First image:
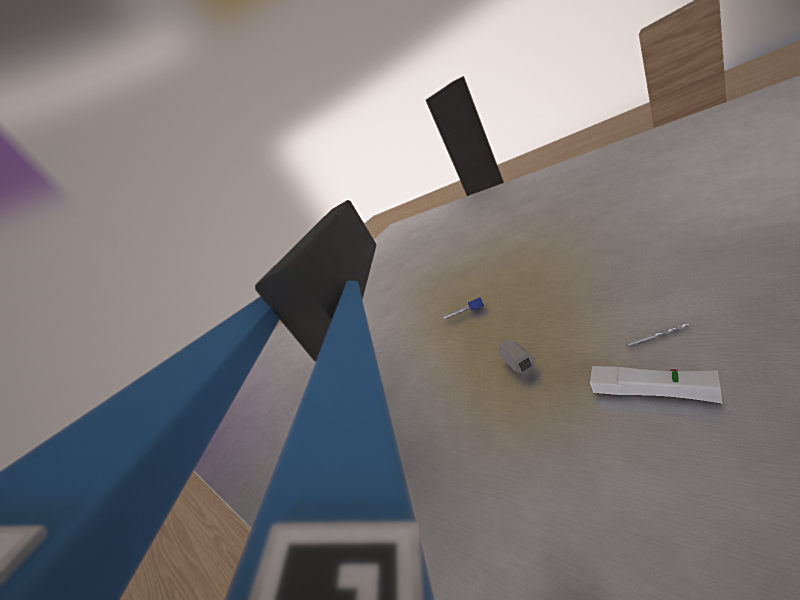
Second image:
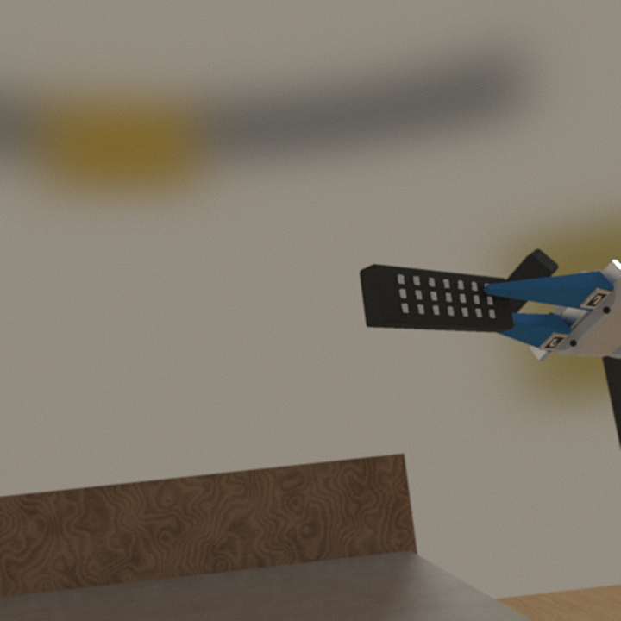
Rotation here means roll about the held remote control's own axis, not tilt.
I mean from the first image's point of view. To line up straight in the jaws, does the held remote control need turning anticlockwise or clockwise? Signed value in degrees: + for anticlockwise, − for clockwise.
-30
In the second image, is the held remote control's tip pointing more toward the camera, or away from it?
Toward
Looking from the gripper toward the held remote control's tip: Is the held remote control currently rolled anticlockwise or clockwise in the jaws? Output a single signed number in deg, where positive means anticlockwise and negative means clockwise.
+30
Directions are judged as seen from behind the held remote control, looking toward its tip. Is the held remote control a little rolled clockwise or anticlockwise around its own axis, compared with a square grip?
Anticlockwise
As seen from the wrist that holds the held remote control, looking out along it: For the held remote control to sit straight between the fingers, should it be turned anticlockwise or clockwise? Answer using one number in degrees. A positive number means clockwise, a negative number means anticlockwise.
+30
